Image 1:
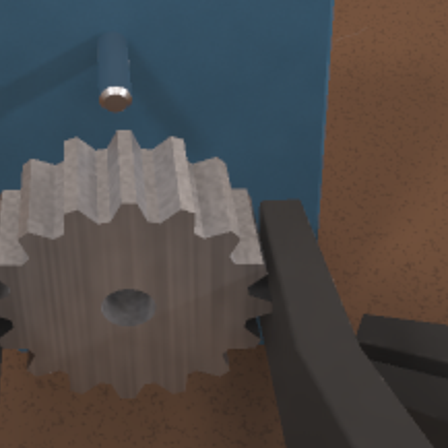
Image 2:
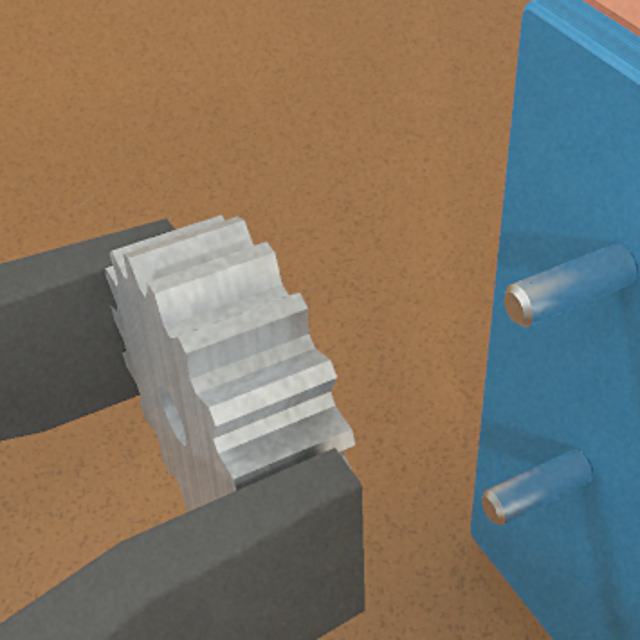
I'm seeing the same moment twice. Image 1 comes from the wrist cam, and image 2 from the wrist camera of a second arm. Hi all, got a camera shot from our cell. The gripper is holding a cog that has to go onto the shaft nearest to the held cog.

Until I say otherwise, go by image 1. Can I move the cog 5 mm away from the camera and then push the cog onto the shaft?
Yes. It's already straight, so go ahead.
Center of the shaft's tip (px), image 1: [115, 103]
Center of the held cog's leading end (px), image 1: [123, 230]
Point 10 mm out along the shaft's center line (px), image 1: [118, 142]
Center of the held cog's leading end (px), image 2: [278, 373]
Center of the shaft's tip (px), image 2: [513, 308]
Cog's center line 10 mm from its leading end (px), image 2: [197, 405]
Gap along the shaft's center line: 33 mm
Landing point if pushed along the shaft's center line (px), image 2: [516, 280]
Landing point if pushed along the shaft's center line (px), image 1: [114, 83]
